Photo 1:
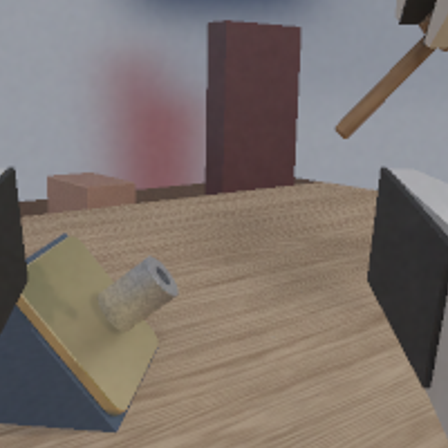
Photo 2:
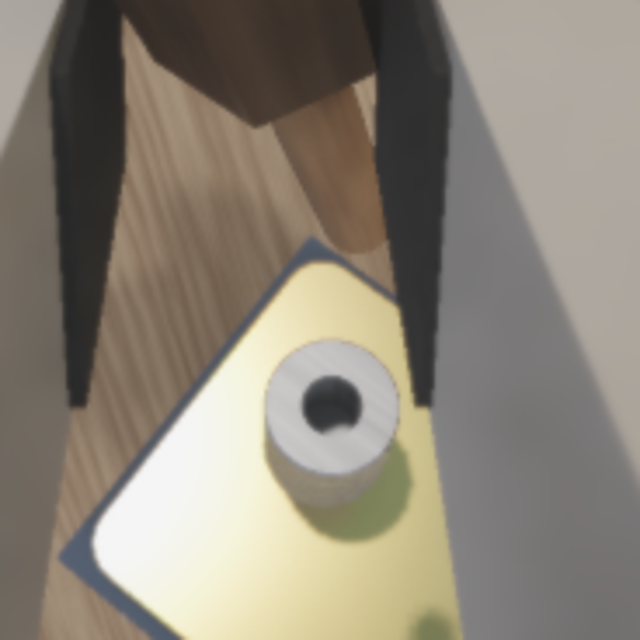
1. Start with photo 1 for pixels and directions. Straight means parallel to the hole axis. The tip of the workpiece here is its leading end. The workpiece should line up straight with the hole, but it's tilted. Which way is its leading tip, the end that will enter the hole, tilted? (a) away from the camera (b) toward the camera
b

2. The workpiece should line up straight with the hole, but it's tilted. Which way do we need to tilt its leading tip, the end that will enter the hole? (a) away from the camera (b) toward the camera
a

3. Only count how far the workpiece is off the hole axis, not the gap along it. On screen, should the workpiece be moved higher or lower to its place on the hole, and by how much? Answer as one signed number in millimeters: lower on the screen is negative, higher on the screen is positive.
-3.4 mm

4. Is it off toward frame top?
Yes

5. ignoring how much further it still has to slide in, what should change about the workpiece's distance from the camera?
make it farther

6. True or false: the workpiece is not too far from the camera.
True

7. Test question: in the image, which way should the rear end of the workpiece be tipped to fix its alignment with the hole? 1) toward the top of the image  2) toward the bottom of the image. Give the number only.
2

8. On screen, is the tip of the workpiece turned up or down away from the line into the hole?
down
